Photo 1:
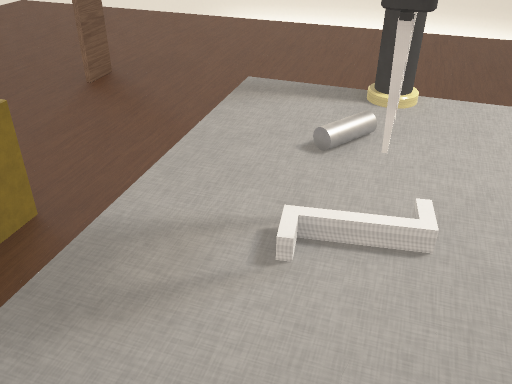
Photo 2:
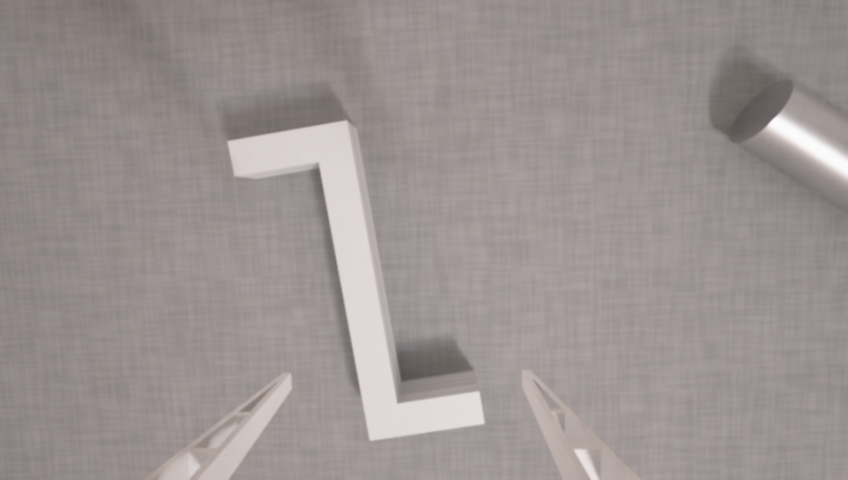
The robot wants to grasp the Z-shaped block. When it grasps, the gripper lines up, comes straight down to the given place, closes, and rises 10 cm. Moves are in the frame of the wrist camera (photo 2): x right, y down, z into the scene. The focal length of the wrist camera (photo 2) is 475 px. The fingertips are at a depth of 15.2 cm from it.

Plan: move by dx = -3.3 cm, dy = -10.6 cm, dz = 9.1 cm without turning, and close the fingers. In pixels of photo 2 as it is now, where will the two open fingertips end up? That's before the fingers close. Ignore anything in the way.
[277, 122] and [421, 119]

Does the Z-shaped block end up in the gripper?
No
